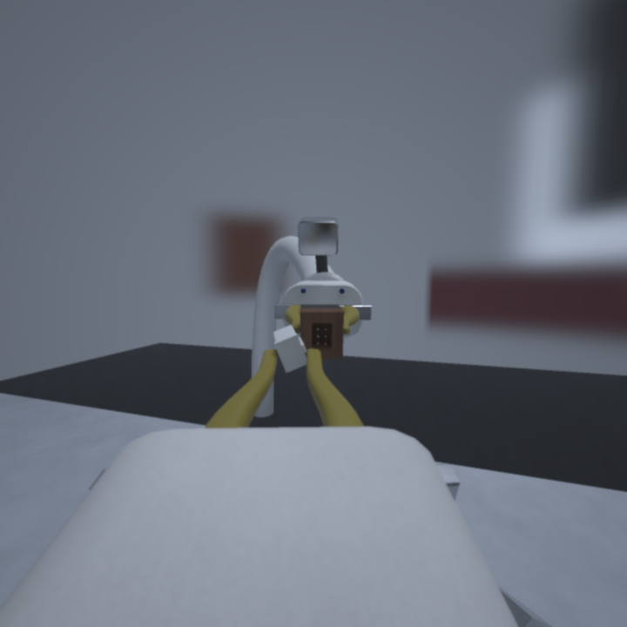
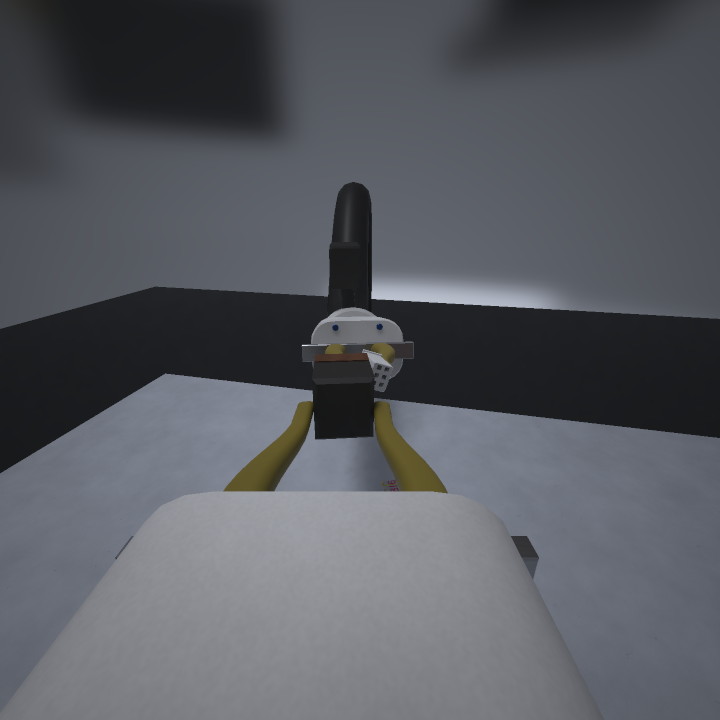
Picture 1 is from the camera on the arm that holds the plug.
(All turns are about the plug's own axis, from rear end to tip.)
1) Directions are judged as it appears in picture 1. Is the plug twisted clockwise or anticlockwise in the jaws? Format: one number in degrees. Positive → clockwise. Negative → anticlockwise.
-20
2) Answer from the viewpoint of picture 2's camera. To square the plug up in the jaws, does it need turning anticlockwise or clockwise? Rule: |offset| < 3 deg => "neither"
anticlockwise
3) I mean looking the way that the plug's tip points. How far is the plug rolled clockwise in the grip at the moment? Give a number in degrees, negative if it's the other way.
-20
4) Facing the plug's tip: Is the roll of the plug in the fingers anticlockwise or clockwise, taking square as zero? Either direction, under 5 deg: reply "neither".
clockwise
